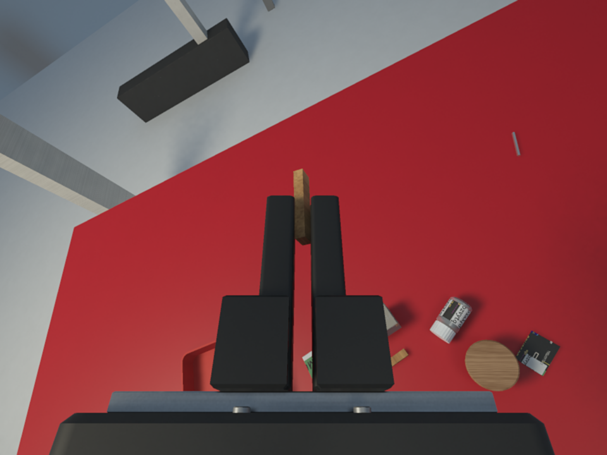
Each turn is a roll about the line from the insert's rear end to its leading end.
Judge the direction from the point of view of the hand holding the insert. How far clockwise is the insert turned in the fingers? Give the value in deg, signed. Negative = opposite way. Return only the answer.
-24
